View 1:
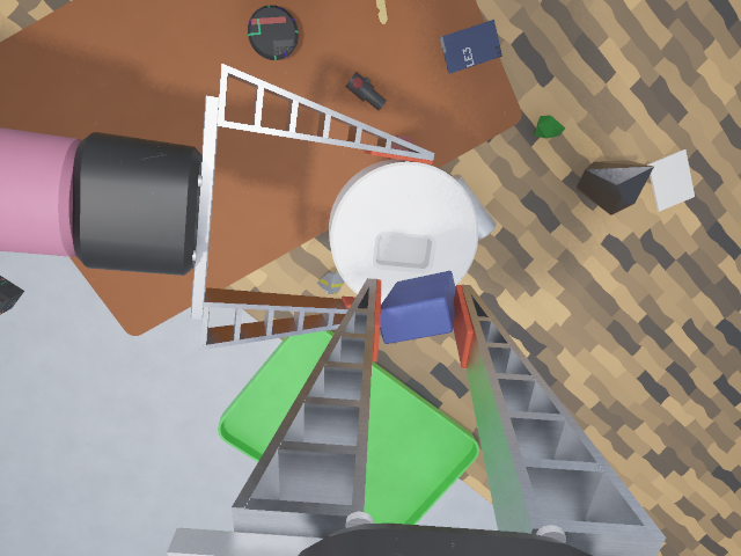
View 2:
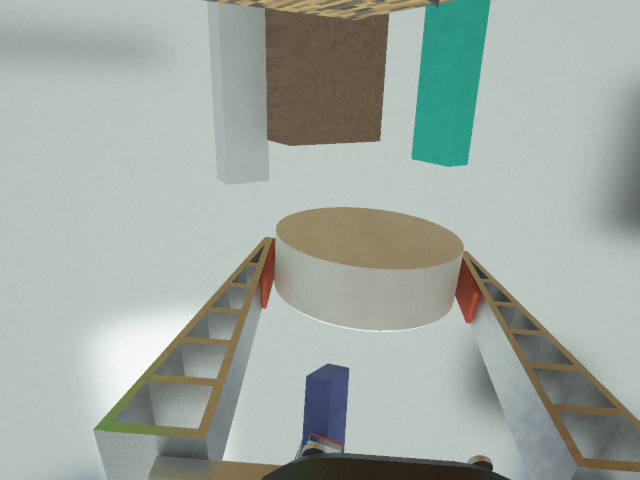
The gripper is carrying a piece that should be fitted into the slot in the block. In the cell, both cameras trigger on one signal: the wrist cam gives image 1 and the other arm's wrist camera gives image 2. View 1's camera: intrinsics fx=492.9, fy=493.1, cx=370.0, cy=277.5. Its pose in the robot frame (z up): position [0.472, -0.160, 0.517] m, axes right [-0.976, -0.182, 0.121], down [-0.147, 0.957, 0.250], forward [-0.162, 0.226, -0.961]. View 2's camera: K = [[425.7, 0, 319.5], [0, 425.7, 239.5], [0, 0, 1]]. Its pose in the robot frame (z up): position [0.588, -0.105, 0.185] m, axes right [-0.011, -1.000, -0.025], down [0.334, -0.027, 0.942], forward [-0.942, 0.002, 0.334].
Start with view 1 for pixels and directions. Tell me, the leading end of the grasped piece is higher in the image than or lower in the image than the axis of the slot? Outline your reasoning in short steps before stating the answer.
Tip at (426, 290), slot at (404, 252)
Gap along the axis ≈ 48.4 mm
Pushed straight in, it lands at (406, 261)
Its miss has a component of 8.8 px toward the bottom of the picture
Scale that way ≈ 1.84 px/mm
Offset = 8.8 / 1.84 = 4.8 mm
Answer: Lower
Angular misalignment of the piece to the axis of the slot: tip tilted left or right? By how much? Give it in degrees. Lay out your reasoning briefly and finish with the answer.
Tip at (426, 290)
30 mm back along its center line: (418, 309)
If it were straight, that would be at (444, 314)
The difference has a component of 25.1 px left
At about 2.6 px/mm, that's 25.1 / 2.6 = 9.7 mm
Its rear end leans asin(9.7 / 30) = 19° that way, so its tip points right
Answer: 19° right
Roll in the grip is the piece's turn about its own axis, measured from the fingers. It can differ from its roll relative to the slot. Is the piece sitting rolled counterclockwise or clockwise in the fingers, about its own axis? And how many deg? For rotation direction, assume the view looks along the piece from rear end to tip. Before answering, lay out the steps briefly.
Across its tip, its midline runs from (400, 295) to (453, 284)
Square in the fingers, that would run from (399, 286) to (454, 293)
So it's rolled about 19° counterclockwise
Answer: 19° counterclockwise
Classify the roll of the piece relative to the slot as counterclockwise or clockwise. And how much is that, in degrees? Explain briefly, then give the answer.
Across its tip, its midline runs from (400, 295) to (453, 284)
Matched to the slot, that would run from (399, 285) to (454, 294)
So it's rolled about 22° counterclockwise
Answer: 22° counterclockwise
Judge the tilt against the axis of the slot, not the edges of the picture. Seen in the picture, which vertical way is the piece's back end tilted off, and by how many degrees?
Up, 4°
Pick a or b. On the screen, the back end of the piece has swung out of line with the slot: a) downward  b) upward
b
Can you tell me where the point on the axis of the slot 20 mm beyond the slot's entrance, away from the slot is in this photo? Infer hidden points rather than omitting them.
(412, 262)
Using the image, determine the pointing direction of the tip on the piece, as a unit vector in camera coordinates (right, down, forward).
[0.21, -0.22, 0.95]
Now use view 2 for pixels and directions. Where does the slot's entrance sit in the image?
(346, 284)
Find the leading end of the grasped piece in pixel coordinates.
(328, 371)
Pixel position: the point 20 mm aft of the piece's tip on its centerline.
(326, 411)
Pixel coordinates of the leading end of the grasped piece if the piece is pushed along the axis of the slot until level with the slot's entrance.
(336, 282)
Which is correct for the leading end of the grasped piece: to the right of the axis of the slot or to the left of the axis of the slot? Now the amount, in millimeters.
4.6 mm left
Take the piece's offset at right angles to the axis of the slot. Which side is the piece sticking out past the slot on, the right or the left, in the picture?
left
